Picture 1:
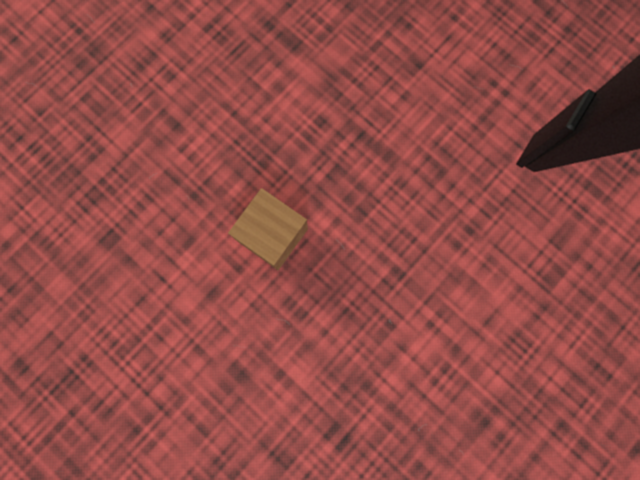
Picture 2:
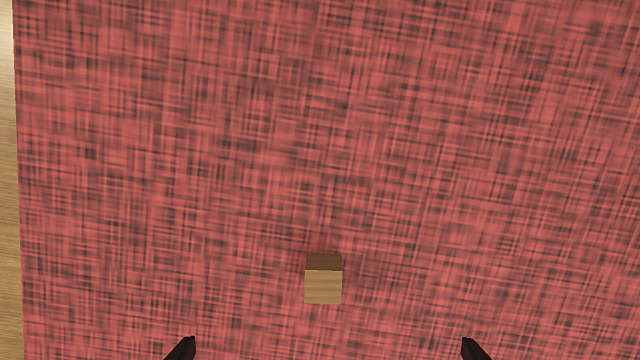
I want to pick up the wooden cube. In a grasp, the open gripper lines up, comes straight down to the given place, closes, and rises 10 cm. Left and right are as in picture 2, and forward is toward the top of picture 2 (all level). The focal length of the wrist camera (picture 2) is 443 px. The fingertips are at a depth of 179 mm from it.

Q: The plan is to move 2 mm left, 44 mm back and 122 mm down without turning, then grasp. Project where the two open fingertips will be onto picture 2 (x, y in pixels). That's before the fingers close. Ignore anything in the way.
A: (247, 286) and (401, 286)

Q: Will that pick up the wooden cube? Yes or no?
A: Yes
